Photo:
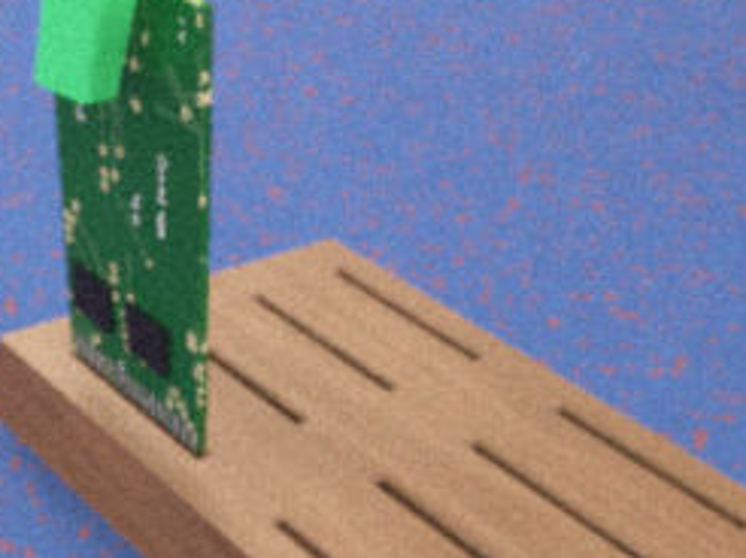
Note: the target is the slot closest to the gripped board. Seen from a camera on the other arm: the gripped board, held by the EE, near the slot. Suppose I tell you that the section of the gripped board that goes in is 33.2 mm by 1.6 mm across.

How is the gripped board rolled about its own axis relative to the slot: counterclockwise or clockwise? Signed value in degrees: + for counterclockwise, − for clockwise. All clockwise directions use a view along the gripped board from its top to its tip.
-1
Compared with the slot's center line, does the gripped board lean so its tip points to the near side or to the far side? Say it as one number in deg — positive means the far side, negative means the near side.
5
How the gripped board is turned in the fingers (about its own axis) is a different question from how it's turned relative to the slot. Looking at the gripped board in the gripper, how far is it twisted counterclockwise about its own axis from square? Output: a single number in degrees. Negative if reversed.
-17
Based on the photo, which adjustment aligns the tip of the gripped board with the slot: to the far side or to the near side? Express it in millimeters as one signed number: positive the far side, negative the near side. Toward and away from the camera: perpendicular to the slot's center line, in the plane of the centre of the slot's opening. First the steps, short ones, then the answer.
Tip at [135, 396], slot at [136, 400]
Gap along the axis ≈ 4.9 mm
Pushed straight in, it lands at [131, 422]
Its miss has a component of 22.9 px to the near side
Scale that way ≈ 3.56 px/mm
Offset = 22.9 / 3.56 = 6.4 mm
Final answer: 6.4
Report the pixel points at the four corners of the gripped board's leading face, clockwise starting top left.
[71, 348], [80, 345], [206, 449], [197, 453]
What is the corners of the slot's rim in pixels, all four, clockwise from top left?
[71, 351], [81, 348], [208, 453], [197, 457]
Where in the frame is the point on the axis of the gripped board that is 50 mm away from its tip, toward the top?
[125, 83]
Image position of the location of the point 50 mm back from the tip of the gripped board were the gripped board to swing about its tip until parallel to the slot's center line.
[184, 70]
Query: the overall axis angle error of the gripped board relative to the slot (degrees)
10°
